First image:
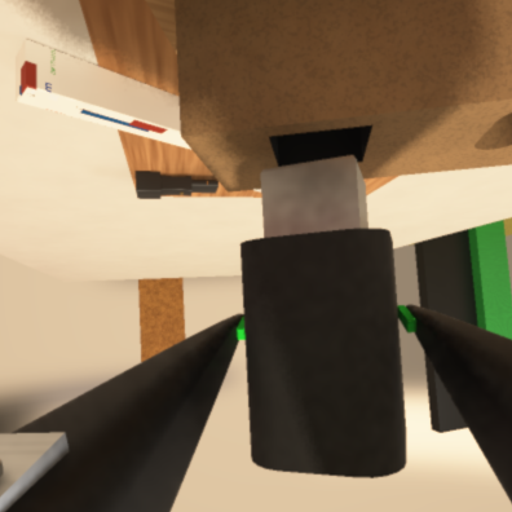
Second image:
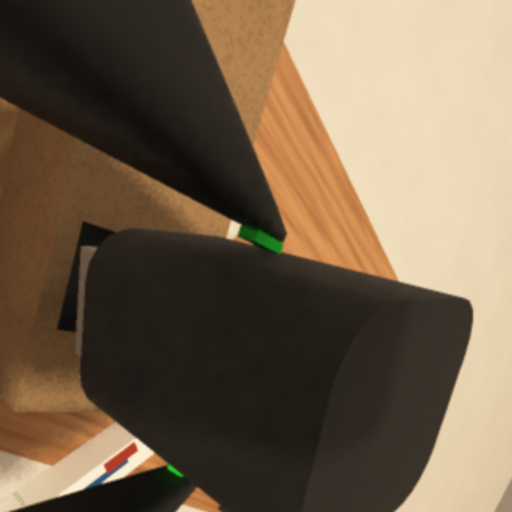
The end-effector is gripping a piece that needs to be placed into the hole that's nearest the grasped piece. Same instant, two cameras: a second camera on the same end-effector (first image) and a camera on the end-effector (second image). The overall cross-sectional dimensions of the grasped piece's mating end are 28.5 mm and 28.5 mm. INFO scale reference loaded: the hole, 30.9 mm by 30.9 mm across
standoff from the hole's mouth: 9.2 mm
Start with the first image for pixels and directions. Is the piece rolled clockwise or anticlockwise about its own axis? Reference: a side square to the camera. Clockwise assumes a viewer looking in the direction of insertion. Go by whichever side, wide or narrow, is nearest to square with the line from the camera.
anticlockwise
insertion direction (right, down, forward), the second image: [-0.69, -0.33, 0.65]
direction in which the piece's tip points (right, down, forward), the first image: [-0.06, -1.00, 0.05]
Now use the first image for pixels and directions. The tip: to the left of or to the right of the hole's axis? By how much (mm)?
1.9 mm left
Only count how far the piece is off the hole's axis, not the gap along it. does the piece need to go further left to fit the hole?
no
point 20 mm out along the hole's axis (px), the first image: (324, 209)
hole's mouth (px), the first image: (320, 150)
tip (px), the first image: (316, 175)
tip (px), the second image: (123, 299)
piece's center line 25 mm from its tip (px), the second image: (177, 324)
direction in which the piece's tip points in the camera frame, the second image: [-0.70, -0.34, 0.63]
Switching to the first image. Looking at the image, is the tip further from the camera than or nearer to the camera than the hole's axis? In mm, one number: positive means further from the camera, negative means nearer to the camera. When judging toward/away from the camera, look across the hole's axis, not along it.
-3.1
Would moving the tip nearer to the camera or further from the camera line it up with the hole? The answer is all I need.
further
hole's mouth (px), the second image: (117, 287)
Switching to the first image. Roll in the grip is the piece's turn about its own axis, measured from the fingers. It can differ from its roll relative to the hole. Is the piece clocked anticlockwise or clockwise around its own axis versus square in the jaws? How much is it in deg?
11° anticlockwise
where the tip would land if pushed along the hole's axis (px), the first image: (314, 147)
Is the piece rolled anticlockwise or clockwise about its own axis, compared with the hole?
anticlockwise
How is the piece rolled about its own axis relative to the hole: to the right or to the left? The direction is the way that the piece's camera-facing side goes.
left
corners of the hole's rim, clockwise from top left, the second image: (82, 220), (171, 250), (146, 341), (56, 329)
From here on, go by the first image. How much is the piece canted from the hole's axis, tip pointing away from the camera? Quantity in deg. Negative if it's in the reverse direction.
-1
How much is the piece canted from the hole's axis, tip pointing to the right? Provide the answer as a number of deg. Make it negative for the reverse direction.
1
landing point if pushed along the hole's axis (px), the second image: (107, 291)
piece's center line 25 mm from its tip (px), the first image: (321, 251)
